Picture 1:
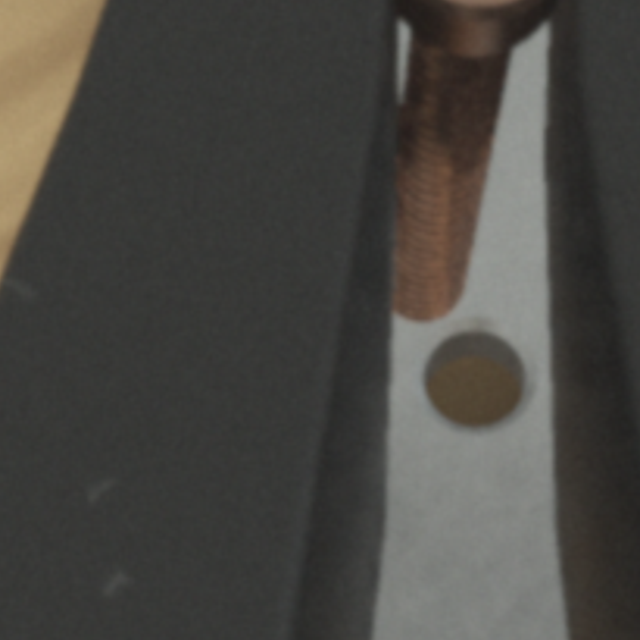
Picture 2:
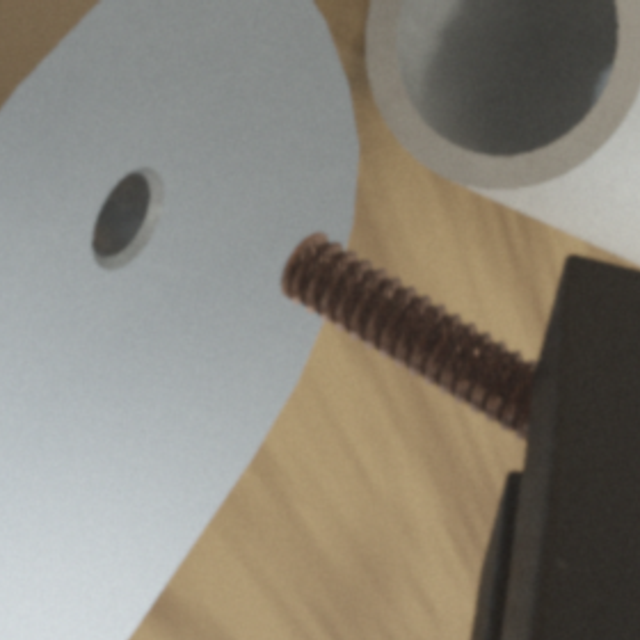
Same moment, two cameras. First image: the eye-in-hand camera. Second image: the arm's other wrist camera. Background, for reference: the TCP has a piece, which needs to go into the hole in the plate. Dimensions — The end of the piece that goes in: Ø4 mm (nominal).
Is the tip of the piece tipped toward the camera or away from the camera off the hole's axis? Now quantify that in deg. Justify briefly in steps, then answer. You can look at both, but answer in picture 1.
If it were straight, the piece would be seen about 23° from end-on
It's seen about 23° from end-on
Its back end leans 23 - 23 = 0°
Answer: 0 deg
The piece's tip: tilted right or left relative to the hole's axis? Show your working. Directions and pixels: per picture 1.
Tip at [421, 284]
20 mm back along its center line: [454, 82]
If it were straight, that would be at [419, 77]
The difference has a component of 35.4 px right
At about 26.31 px/mm, that's 35.4 / 26.31 = 1.3 mm
Its back end leans asin(1.3 / 20) = 4° that way, so its tip points left
Answer: left
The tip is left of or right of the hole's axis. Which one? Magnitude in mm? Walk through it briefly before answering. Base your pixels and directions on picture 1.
Tip at [421, 284], hole at [474, 374]
Gap along the axis ≈ 10.7 mm
Pushed straight in, it lands at [421, 371]
Its miss has a component of 53.1 px left
Scale that way ≈ 20.89 px/mm
Offset = 53.1 / 20.89 = 2.5 mm
Answer: left, 2.5 mm
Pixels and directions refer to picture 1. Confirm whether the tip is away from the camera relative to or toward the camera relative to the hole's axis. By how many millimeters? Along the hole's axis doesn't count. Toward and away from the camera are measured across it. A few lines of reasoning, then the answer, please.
Picture 1: tip at [421, 284], hole at [474, 374]
Picture 2: tip at [301, 263], hole at [128, 219]
Let g be the gap along the axis, d the offset away from picture 1's camera, and s the offset to the right in picture 1
s ≈ -2.5 mm
In picture 1 it looks 3.9 mm out along the axis: 0.36 g + 0.93 d + 0.02 s = 3.9
In picture 2 it looks 8.6 mm out along the axis: 0.87 g + 0.41 d + 0.29 s = 8.6
Solving: g = 10.7 mm, d = 0.1 mm
Answer: away, 0.1 mm
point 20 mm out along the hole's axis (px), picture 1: [481, 199]
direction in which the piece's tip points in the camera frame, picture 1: [-0.06, 0.43, 0.90]
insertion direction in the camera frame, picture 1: [0.00, 0.43, 0.90]
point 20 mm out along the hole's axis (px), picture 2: [441, 383]
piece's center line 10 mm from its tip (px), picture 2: [459, 359]
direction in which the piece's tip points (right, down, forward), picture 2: [-0.84, -0.52, 0.18]
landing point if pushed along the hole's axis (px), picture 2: [134, 176]
